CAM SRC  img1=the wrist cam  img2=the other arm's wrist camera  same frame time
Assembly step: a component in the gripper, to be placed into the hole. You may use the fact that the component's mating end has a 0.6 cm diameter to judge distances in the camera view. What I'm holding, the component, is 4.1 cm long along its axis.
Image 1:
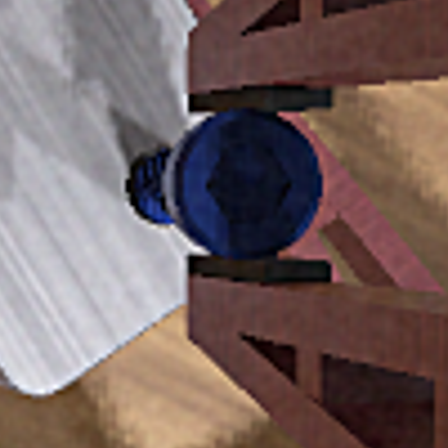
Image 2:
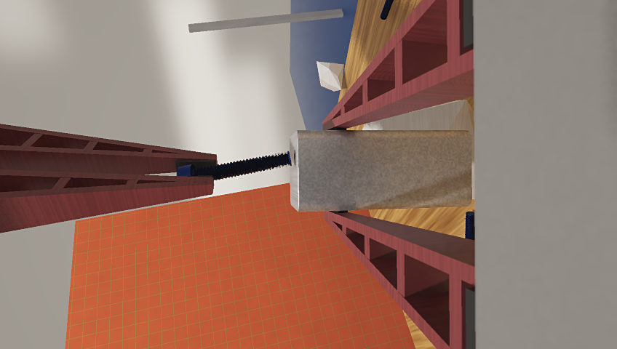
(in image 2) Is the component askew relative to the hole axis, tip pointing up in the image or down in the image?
up
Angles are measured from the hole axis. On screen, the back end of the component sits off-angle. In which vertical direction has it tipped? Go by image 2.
Down
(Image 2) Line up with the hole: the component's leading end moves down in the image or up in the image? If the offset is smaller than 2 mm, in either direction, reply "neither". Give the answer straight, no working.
neither
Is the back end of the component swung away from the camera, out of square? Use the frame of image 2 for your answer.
Yes
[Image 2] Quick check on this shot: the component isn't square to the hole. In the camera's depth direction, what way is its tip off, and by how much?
Toward the camera, 7°
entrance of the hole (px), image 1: [164, 185]
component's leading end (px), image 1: [171, 187]
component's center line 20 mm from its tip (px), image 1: [204, 185]
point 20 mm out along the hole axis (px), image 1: [254, 186]
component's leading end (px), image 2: [290, 158]
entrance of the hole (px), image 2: [294, 158]
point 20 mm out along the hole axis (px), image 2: [239, 158]
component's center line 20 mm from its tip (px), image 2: [236, 168]
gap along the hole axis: 1.7 mm
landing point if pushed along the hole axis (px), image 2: [294, 158]
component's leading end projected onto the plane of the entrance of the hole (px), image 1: [164, 187]
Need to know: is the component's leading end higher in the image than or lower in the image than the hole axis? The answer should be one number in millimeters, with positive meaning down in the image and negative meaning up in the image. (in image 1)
0.1
